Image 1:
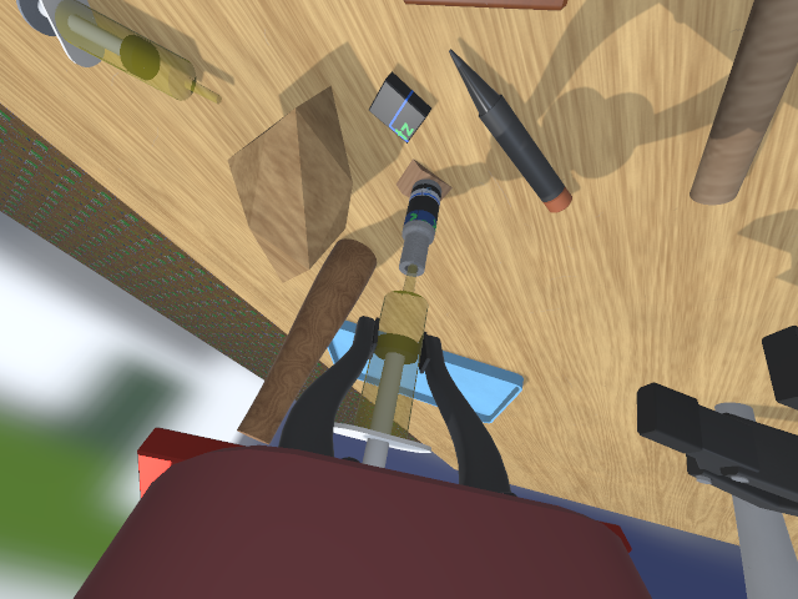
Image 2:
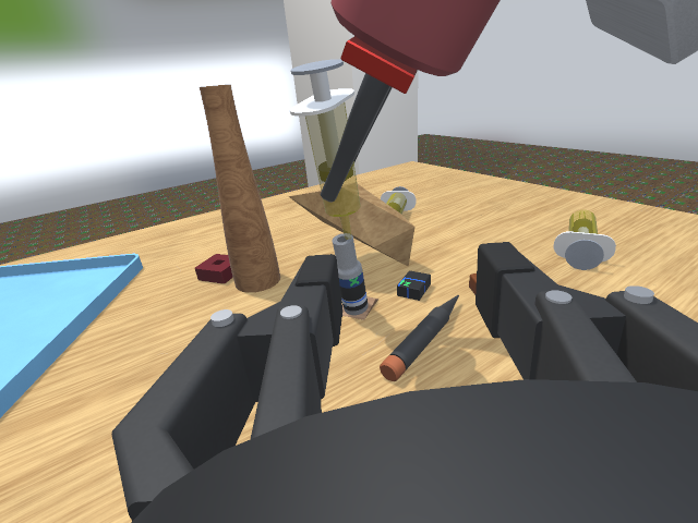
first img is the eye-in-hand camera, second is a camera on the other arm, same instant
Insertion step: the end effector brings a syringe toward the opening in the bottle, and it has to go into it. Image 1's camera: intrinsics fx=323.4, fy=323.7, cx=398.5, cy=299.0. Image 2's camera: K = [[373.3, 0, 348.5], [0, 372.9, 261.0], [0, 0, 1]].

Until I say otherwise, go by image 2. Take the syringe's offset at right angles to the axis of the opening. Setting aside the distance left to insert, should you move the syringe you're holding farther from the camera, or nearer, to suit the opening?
Farther
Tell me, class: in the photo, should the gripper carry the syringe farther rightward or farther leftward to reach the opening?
It should carry it farther leftward.
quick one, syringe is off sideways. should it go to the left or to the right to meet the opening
to the left
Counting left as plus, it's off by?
-3.5 mm
